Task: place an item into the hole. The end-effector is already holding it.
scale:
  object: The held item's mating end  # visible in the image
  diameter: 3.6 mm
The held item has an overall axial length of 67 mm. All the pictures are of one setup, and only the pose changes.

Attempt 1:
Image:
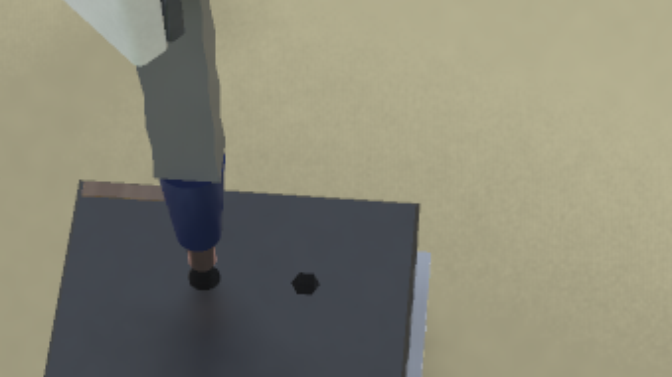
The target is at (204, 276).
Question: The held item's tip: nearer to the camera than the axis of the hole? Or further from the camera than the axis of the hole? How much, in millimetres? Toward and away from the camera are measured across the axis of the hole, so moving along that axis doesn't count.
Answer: 0.0 mm
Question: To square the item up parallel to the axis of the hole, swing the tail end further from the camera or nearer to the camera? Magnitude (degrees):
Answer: 0 degrees
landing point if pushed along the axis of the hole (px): (204, 276)

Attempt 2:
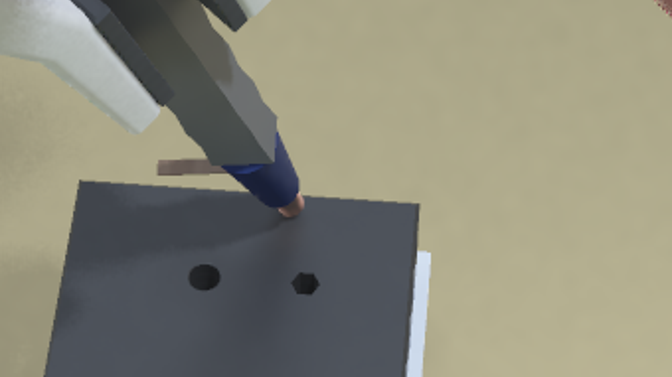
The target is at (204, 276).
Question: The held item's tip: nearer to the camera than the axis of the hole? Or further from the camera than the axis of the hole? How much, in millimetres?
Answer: further, 9.3 mm
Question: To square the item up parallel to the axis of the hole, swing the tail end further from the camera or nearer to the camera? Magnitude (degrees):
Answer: further, 12 degrees
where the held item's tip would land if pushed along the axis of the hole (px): (291, 209)

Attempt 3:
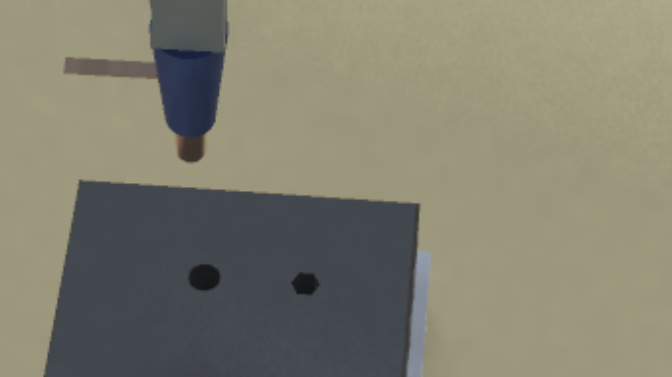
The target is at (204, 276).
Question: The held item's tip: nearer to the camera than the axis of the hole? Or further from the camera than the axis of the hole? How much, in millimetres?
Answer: nearer, 1.2 mm
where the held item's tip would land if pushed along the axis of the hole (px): (207, 283)

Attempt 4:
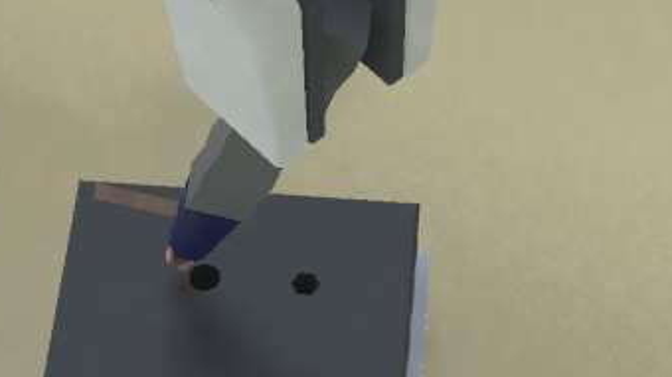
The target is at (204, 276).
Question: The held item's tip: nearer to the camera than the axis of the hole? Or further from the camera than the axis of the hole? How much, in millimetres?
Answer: further, 1.3 mm
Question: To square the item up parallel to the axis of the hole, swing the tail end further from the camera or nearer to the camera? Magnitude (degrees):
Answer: further, 14 degrees
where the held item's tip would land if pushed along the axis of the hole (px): (180, 271)

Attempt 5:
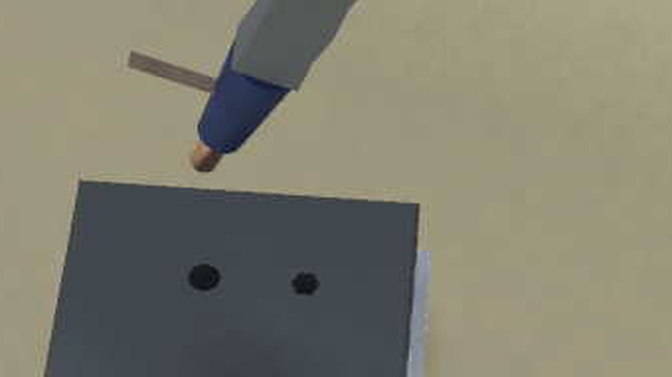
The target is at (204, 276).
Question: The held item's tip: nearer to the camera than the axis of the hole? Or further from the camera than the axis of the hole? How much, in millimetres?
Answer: further, 1.6 mm
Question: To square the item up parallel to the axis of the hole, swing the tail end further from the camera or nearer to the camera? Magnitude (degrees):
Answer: further, 6 degrees
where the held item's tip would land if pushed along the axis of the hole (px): (214, 265)

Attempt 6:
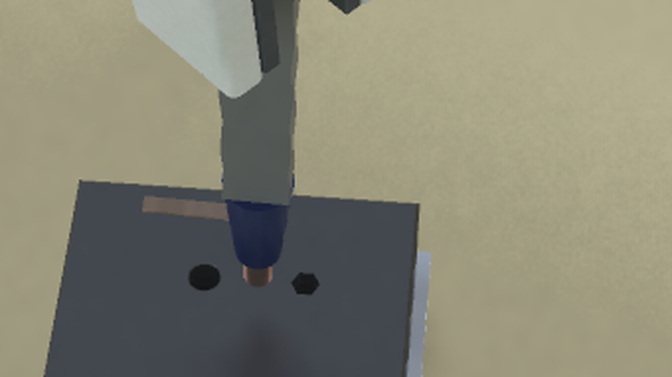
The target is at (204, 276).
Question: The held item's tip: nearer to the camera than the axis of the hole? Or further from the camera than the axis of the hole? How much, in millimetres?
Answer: nearer, 5.4 mm
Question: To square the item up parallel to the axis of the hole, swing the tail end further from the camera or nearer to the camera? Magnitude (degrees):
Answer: further, 3 degrees
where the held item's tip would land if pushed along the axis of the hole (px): (260, 306)

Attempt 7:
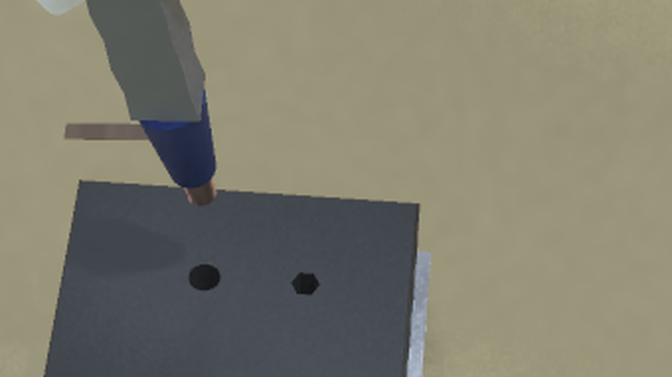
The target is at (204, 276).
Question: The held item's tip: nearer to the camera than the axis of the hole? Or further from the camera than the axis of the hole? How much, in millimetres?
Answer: further, 1.0 mm
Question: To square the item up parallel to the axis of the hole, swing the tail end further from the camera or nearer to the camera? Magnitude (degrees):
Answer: further, 5 degrees
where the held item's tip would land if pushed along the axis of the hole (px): (211, 269)

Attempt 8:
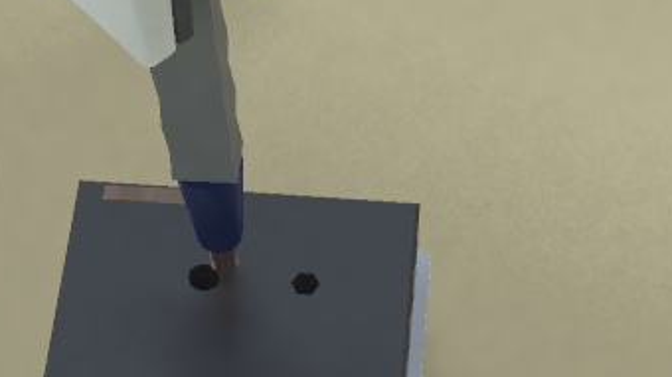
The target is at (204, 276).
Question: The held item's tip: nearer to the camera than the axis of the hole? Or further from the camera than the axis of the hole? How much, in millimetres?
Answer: further, 0.8 mm
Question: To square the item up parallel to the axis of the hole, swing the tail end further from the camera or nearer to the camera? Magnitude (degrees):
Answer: nearer, 1 degree
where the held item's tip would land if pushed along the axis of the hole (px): (225, 268)
